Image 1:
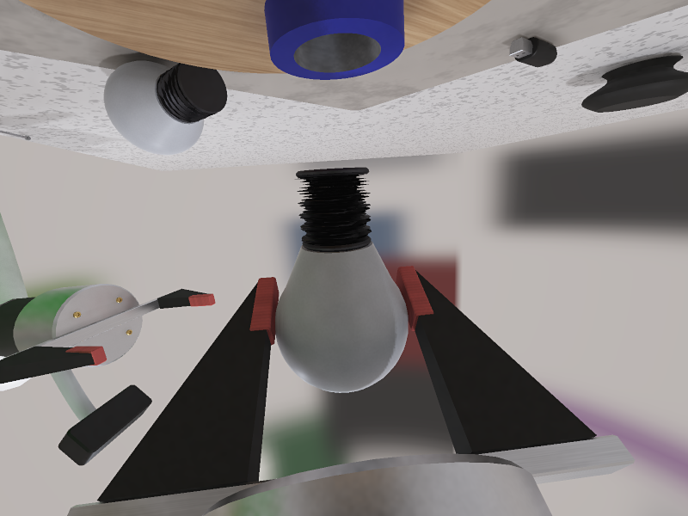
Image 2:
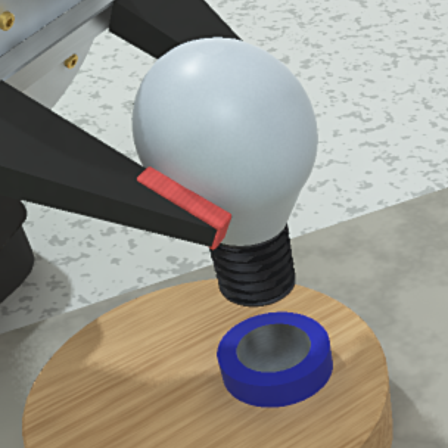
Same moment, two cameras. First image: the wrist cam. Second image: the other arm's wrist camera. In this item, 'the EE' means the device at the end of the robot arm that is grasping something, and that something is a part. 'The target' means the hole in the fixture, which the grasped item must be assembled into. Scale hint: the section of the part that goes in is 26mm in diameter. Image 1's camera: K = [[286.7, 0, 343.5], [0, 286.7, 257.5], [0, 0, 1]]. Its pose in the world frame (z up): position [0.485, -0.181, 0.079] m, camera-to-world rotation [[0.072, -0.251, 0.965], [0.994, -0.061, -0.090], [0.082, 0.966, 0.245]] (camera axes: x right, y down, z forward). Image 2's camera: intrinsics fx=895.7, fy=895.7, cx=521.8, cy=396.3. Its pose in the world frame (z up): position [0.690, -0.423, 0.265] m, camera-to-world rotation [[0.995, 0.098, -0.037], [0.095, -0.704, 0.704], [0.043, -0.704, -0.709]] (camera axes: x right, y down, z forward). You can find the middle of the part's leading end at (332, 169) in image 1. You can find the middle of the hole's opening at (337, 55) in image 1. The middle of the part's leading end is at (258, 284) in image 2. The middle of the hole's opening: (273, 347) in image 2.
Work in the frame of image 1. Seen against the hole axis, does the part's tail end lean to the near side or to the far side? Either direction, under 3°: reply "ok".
ok

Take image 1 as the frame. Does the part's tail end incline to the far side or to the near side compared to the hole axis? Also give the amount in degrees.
1° to the far side

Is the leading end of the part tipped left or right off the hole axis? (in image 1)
Right

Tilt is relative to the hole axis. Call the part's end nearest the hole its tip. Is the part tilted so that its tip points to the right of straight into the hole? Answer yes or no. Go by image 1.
yes

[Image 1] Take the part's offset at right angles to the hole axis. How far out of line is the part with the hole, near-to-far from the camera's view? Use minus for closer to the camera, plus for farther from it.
+2 mm

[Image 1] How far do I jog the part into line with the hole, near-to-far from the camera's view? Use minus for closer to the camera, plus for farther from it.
-2 mm
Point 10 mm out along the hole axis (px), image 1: (340, 91)
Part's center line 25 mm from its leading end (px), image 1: (336, 241)
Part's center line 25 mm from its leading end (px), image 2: (245, 223)
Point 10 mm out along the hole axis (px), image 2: (269, 326)
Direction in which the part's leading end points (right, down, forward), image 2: [-0.06, 0.68, 0.73]
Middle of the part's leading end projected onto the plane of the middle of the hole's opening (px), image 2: (273, 356)
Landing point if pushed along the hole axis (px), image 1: (322, 59)
